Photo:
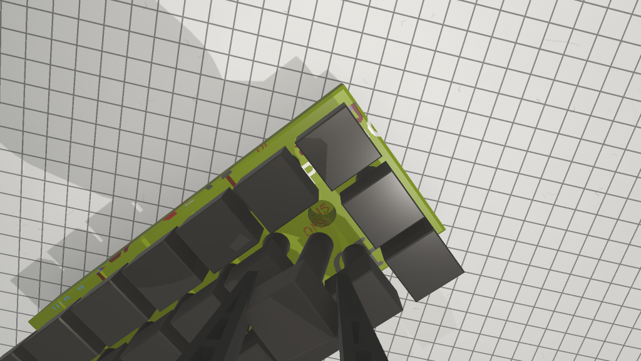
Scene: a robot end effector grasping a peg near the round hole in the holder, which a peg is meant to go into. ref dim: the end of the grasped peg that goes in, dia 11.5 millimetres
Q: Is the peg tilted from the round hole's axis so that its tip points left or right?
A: right
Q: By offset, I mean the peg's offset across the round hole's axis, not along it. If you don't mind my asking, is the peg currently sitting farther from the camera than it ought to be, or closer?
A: farther
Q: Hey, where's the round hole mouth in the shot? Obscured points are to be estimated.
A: (322, 213)
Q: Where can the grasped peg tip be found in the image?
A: (320, 244)
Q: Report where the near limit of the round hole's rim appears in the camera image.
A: (322, 200)
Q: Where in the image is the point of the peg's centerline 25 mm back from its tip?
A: (308, 274)
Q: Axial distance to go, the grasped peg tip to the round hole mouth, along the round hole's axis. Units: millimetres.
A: 12 mm
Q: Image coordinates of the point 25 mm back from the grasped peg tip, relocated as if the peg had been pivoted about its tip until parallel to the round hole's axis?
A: (319, 274)
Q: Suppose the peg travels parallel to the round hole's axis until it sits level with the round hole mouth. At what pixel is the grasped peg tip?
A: (320, 232)
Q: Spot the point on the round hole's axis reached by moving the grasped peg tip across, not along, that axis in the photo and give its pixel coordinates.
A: (322, 224)
